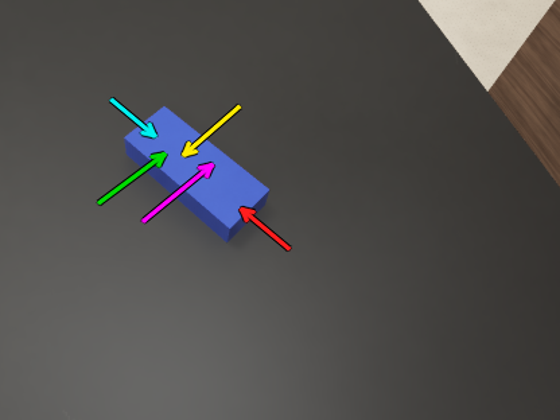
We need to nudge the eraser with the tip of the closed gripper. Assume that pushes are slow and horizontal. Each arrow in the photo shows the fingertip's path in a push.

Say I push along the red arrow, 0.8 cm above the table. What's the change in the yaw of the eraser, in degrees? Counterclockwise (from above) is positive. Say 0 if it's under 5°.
0
